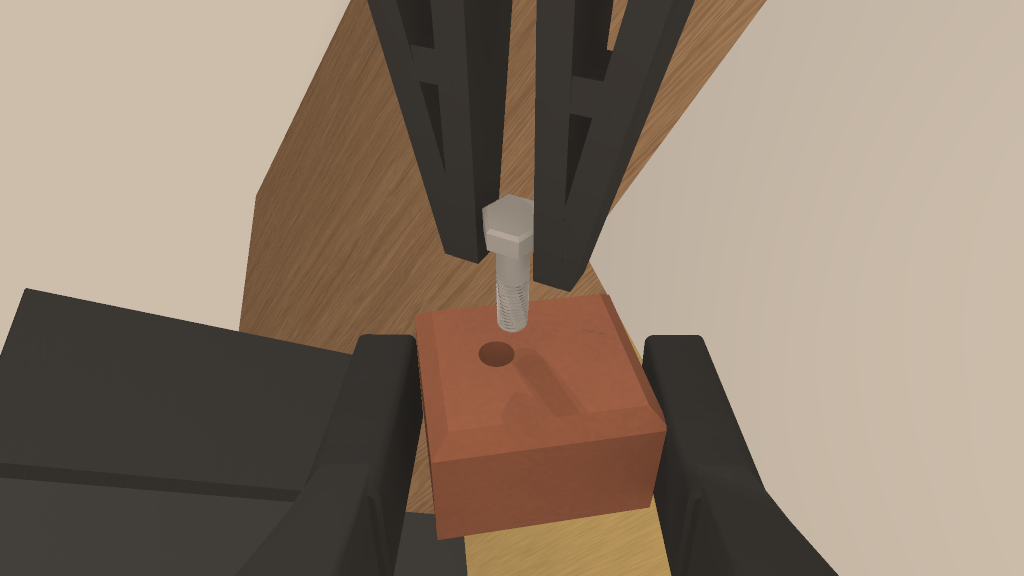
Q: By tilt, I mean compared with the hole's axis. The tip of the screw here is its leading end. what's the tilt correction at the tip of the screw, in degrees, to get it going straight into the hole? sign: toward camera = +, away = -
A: +12.7°

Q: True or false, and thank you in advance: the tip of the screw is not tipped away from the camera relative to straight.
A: False

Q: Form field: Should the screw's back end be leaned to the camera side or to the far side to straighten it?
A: The back end should be leaned 12.7° to the far side.

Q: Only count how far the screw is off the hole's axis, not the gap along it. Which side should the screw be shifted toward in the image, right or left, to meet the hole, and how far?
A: Left, 1.9 mm

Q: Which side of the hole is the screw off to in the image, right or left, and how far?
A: Right, 1.9 mm

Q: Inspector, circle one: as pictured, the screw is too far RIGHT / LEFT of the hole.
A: Right

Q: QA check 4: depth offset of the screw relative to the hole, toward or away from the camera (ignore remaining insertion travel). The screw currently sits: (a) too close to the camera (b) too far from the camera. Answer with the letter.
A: b
